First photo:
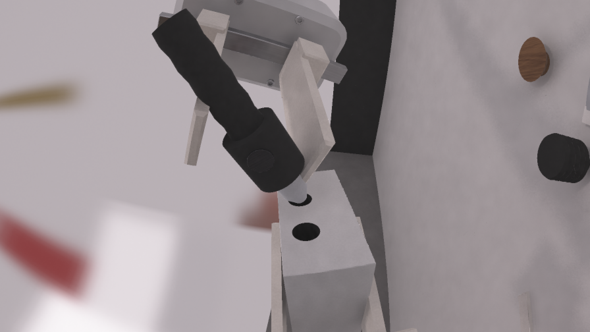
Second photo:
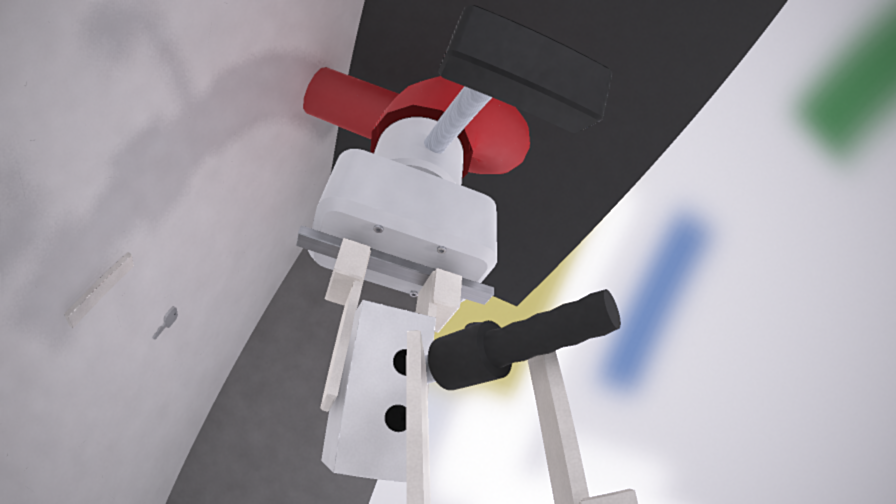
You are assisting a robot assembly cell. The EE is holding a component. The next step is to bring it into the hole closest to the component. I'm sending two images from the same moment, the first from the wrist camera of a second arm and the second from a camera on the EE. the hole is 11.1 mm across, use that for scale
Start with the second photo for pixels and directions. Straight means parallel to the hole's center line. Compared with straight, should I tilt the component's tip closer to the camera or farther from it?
Farther from the camera.
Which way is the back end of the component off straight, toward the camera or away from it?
Away from the camera, by 27°.
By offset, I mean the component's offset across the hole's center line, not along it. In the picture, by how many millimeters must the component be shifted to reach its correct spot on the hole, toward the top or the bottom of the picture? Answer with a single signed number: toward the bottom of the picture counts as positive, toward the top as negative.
-5 mm
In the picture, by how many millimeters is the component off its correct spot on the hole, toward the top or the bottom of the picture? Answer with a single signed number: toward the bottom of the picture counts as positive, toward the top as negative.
+5 mm
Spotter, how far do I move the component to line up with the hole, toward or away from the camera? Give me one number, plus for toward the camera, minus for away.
-3 mm
